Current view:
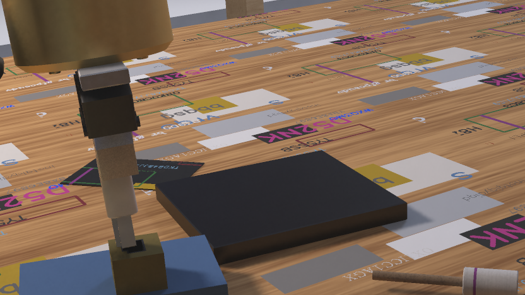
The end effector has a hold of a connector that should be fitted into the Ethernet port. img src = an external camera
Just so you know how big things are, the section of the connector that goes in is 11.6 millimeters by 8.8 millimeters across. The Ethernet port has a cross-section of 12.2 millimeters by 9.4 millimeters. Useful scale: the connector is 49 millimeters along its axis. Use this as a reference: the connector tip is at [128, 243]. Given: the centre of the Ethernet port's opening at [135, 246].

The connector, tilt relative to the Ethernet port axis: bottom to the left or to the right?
Right

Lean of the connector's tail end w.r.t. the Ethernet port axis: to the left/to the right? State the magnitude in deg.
Left, 3°

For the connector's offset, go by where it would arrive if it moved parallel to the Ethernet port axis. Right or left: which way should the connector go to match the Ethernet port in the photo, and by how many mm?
Right, 3.0 mm

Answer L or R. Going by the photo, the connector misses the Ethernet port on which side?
L

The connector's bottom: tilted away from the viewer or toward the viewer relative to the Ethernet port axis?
Toward

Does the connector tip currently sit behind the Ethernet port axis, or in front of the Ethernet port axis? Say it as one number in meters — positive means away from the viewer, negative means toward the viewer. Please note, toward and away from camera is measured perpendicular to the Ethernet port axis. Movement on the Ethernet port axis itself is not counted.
-0.0015

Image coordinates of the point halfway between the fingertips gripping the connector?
[118, 170]

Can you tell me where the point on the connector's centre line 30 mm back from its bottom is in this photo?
[116, 181]

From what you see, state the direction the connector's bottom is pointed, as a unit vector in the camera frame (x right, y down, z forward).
[0.14, 0.96, 0.23]

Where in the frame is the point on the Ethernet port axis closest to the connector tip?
[134, 241]

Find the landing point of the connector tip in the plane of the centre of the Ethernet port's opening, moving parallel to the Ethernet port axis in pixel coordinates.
[129, 248]

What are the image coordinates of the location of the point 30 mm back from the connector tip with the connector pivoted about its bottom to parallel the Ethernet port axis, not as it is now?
[120, 183]
